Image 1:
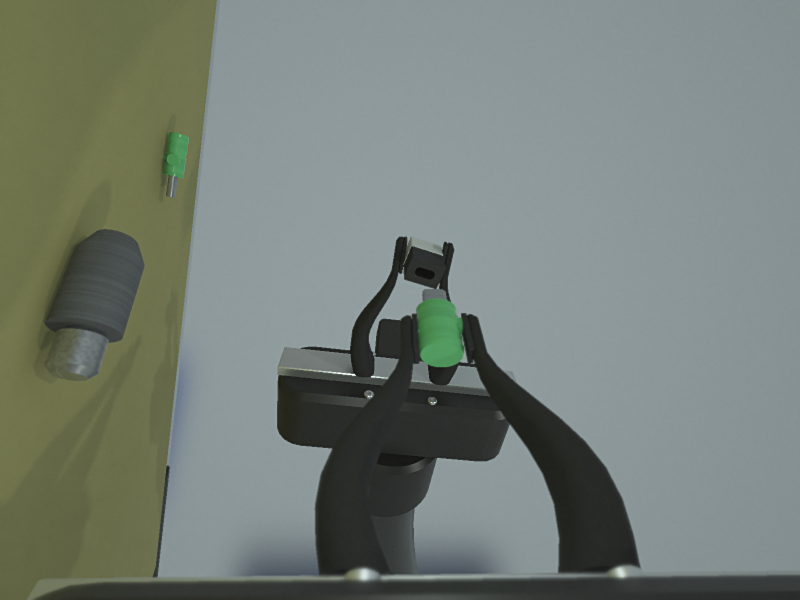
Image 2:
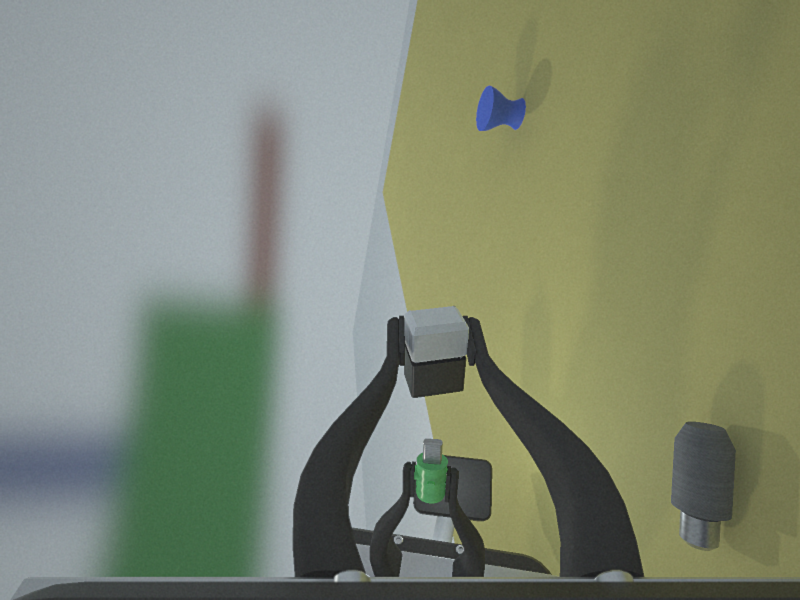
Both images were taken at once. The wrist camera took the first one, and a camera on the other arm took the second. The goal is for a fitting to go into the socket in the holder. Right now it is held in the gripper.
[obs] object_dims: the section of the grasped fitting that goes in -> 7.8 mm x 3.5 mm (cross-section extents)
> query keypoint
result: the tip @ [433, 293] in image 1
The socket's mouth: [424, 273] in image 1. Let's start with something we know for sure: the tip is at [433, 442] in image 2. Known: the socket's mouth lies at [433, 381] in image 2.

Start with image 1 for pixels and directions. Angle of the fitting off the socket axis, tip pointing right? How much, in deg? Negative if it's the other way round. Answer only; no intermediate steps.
0
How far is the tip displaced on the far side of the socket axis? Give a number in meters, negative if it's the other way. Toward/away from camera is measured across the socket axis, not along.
-0.0195
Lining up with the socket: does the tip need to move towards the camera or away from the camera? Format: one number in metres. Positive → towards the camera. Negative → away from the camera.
-0.0195
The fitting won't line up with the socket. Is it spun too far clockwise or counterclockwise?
It's spun 17° too far counterclockwise.
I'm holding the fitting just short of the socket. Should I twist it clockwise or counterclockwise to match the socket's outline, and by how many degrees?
Clockwise, 17 degrees.
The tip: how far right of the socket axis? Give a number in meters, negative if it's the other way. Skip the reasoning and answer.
0.0026
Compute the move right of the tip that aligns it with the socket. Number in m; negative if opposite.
-0.0026
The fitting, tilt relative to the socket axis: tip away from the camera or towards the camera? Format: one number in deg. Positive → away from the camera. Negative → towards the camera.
0
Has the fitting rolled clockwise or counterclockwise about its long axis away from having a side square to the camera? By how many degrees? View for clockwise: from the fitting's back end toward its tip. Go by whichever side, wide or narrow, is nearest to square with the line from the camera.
Clockwise, 11°
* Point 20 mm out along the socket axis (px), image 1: [427, 297]
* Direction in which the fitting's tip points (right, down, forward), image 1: [0.00, -0.53, 0.85]
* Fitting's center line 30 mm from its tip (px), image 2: [430, 490]
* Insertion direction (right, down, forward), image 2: [-0.01, -0.87, -0.50]
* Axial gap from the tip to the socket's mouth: 0.0481 m
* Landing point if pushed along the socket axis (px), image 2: [437, 344]
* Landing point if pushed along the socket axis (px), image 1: [425, 233]
